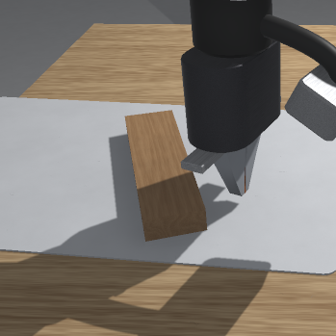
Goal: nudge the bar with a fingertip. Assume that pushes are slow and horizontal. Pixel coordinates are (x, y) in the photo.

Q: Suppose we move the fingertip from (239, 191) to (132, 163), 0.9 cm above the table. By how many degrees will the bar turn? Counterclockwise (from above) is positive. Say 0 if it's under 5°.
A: -32
